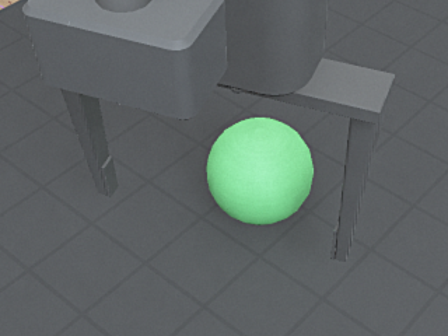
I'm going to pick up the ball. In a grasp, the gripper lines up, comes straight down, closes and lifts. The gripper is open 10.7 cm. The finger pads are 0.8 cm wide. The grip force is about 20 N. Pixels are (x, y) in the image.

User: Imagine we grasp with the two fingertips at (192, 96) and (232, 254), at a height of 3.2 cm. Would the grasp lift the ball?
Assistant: No.
